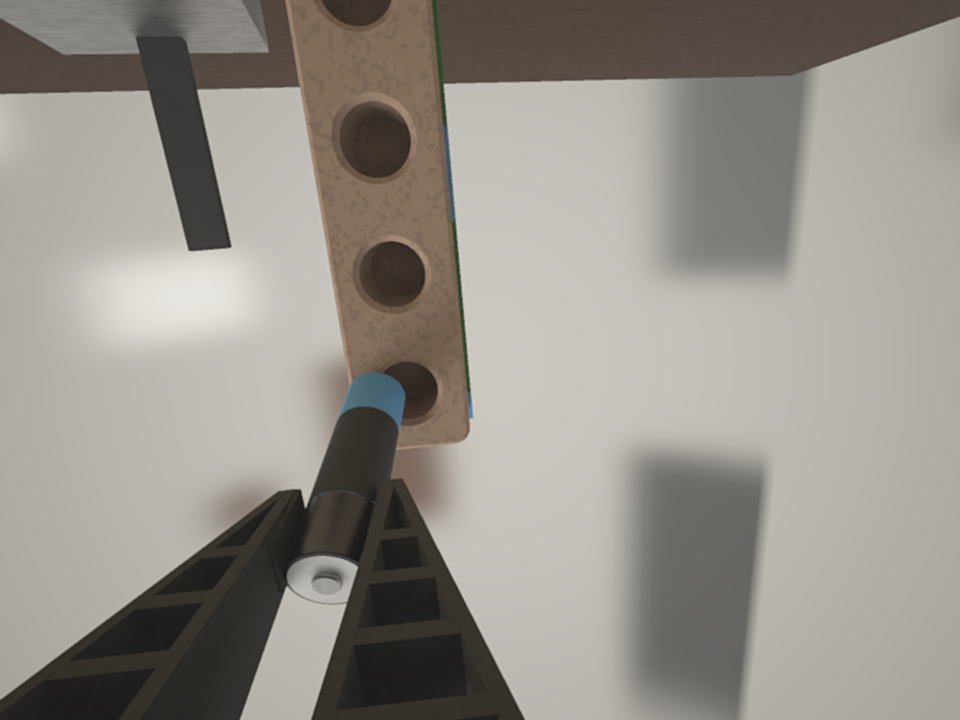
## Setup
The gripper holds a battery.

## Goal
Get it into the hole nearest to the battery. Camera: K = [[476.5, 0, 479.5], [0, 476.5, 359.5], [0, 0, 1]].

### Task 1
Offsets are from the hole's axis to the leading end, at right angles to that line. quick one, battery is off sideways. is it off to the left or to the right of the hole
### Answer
to the left

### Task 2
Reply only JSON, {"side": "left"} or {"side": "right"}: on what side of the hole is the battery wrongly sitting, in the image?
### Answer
{"side": "left"}

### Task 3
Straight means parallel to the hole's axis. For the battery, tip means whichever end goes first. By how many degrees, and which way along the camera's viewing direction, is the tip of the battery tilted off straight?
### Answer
16° toward the camera

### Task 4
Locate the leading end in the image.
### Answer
(376, 395)

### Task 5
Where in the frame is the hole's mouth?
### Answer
(407, 392)

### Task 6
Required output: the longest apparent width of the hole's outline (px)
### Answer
62 px

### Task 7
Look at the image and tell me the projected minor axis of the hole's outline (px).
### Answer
57 px

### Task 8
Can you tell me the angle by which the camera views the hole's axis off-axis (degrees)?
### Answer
21°

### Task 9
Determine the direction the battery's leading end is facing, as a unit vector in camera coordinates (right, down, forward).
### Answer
[-0.03, -0.53, 0.85]

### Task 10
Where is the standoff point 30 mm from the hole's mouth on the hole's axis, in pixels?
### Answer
(397, 431)

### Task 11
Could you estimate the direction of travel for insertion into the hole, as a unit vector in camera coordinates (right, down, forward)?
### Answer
[-0.06, -0.28, 0.96]

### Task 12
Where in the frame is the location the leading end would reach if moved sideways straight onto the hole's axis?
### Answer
(406, 395)

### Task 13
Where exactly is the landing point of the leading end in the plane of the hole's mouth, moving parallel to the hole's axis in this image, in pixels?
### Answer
(377, 392)

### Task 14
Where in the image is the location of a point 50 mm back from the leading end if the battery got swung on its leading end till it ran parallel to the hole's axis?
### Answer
(344, 474)

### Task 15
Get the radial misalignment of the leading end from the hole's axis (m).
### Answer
0.0096 m
